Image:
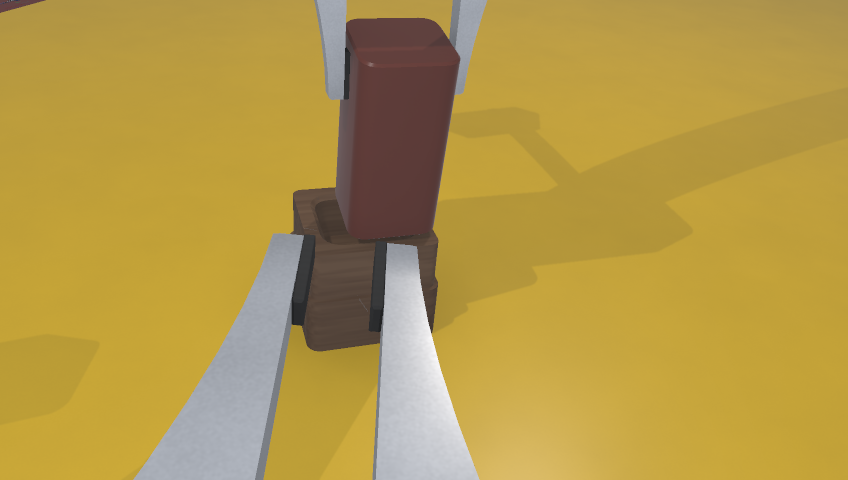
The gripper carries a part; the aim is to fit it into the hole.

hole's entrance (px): (363, 216)
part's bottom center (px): (383, 210)
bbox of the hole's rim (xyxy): [311, 191, 417, 244]
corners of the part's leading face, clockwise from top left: (334, 188), (412, 182), (434, 232), (351, 241)
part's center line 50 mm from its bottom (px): (393, 116)
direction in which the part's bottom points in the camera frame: [-0.12, 0.76, 0.64]
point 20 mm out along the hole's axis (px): (364, 178)
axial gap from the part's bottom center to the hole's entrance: 4.8 mm
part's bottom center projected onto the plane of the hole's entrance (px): (383, 219)
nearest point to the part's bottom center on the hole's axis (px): (363, 207)

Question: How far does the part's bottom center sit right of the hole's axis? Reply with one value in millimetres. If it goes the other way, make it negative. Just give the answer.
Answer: +9.3

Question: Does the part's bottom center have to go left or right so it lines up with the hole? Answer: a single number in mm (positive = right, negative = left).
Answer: -9.3

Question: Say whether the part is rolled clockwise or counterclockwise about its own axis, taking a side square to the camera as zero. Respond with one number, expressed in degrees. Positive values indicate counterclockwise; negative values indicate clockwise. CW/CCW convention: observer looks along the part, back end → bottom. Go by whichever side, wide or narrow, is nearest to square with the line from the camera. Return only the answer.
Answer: +17.6

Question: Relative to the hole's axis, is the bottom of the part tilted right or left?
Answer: left

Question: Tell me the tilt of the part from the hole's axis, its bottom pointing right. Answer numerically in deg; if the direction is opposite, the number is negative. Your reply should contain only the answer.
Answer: -1.8

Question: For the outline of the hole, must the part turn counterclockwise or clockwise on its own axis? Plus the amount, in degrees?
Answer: 0.0°

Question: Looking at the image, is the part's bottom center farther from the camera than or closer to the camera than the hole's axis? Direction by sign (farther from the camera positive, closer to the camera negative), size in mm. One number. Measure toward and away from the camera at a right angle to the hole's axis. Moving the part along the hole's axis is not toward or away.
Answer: -1.7

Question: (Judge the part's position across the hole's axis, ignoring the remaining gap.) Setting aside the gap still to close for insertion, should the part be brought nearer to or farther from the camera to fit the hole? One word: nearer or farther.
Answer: farther

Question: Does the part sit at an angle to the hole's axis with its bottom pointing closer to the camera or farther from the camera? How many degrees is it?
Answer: farther, 7.4°

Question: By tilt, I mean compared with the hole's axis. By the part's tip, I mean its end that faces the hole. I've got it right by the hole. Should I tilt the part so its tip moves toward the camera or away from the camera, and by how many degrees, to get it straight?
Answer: Tip toward the camera, 7.4°
